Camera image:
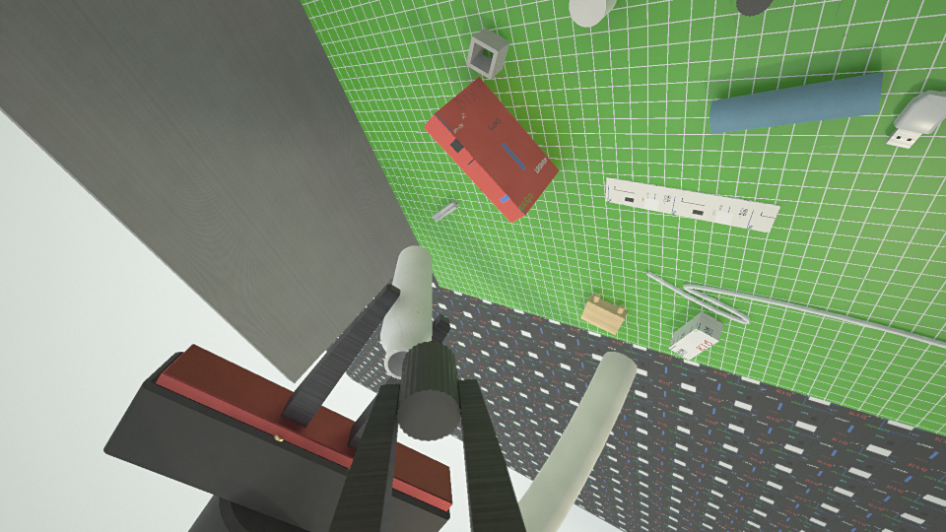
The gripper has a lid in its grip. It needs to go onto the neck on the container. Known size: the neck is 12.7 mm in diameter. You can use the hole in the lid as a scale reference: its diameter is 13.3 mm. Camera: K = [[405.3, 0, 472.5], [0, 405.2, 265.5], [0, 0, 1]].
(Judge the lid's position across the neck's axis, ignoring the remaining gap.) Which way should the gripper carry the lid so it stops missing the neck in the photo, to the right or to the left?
It should carry it to the left.
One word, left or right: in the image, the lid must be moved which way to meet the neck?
left
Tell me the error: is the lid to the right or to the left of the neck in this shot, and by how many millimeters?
To the right, 9.1 millimeters
